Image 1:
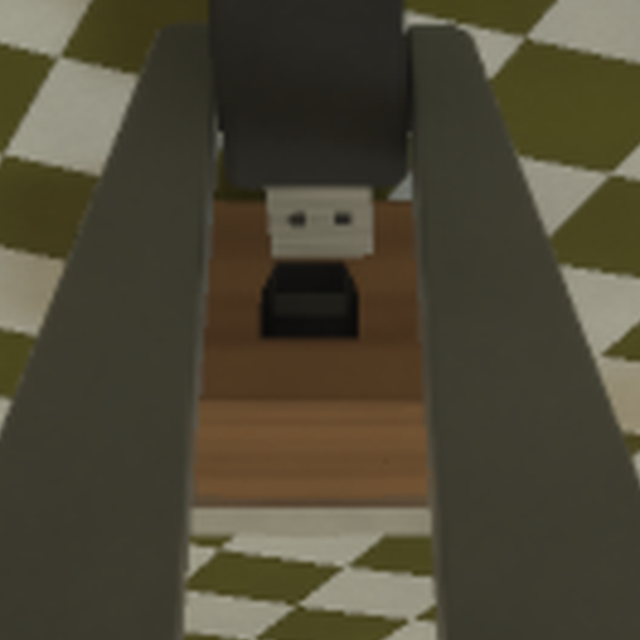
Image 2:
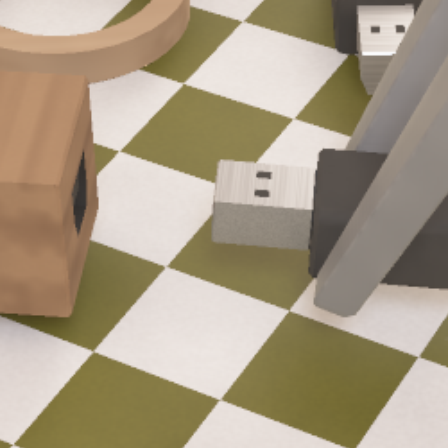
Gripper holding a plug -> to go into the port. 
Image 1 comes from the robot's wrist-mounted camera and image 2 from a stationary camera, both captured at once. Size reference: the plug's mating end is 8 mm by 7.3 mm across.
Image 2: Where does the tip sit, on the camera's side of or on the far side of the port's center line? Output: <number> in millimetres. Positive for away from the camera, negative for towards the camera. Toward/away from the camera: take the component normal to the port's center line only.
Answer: -1.7
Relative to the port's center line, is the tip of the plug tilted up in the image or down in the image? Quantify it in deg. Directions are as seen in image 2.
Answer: Up, 1°
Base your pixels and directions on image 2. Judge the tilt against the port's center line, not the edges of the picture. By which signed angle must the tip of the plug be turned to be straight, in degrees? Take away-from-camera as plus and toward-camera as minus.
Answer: +4°
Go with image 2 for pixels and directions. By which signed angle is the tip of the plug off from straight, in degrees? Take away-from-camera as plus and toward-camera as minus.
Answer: -4°
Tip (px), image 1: (323, 219)
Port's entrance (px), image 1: (309, 300)
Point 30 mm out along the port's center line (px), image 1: (306, 122)
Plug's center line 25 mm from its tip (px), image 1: (309, 33)
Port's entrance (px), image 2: (80, 196)
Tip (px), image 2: (214, 203)
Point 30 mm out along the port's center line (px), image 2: (325, 211)
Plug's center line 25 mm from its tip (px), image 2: (421, 221)
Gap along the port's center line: 16.7 mm
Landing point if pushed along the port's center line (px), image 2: (77, 195)
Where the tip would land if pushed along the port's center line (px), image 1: (323, 311)
